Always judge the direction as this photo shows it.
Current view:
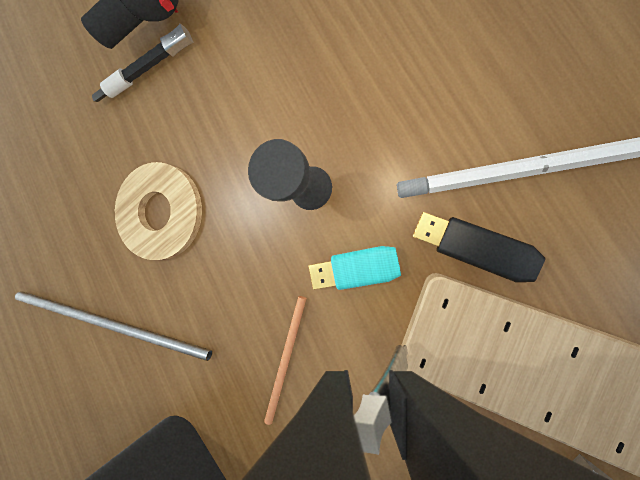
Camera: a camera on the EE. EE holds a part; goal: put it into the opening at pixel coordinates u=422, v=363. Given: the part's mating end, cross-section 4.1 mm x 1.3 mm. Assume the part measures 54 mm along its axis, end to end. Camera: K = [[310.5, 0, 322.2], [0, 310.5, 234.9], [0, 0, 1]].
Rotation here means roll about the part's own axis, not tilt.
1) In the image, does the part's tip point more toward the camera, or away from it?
Away
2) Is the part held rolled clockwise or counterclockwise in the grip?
Counterclockwise
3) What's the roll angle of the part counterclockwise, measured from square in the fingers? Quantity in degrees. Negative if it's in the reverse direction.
12.2
